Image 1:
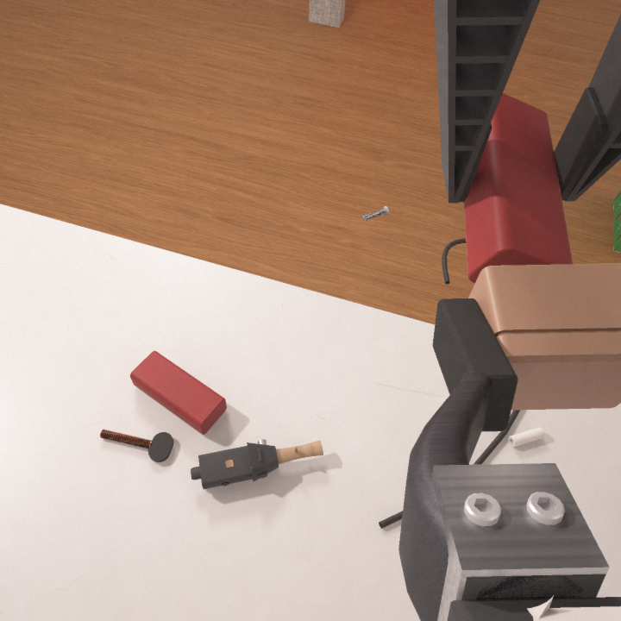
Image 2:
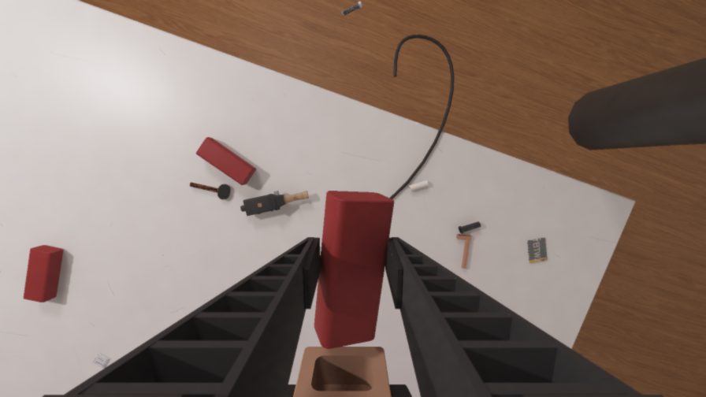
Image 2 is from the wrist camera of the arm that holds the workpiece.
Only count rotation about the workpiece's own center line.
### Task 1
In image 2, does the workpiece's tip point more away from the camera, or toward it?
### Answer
away

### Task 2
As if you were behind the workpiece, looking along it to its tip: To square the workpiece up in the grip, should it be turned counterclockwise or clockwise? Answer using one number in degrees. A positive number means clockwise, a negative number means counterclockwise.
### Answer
22

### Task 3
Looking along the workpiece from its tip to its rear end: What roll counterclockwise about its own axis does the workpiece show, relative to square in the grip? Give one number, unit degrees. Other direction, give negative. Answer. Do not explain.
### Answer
-22

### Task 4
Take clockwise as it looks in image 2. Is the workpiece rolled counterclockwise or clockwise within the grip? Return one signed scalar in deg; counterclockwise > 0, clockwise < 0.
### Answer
22

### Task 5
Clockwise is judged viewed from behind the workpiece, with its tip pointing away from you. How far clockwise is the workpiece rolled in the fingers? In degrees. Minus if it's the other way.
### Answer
-22
